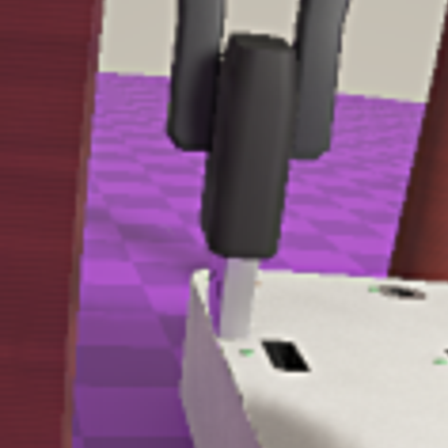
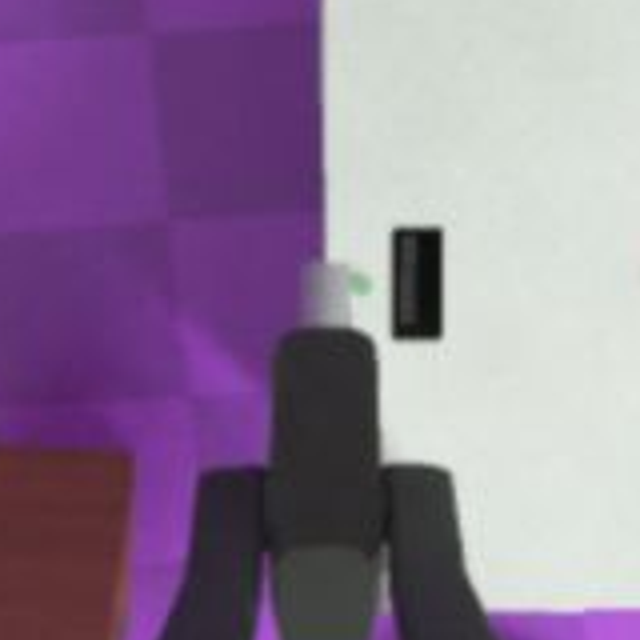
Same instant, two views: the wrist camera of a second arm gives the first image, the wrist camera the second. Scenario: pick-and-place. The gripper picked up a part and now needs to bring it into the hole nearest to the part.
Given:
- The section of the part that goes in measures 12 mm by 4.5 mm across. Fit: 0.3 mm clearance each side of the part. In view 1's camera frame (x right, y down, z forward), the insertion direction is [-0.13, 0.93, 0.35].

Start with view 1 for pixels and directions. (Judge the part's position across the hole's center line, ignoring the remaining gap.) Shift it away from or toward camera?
Away
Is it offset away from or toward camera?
Toward
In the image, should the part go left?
No
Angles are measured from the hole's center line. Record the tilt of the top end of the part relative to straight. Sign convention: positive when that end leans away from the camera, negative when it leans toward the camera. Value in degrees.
-7°
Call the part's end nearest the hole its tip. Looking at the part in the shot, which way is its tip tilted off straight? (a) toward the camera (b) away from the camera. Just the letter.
b
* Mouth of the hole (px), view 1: (284, 355)
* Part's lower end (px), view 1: (227, 321)
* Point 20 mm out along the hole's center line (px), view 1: (302, 217)
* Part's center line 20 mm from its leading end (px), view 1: (243, 182)
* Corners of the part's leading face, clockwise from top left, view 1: (205, 302), (236, 304), (249, 341), (216, 339)
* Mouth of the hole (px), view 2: (417, 284)
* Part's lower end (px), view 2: (327, 313)
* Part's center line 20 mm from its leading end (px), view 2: (325, 450)
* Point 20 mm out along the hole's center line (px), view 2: (428, 393)
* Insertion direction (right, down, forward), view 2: [-0.02, -0.36, 0.93]
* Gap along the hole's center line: 0.47 cm
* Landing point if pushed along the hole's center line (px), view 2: (326, 290)
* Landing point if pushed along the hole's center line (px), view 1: (223, 353)
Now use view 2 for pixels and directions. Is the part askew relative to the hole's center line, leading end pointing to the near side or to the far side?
Near side
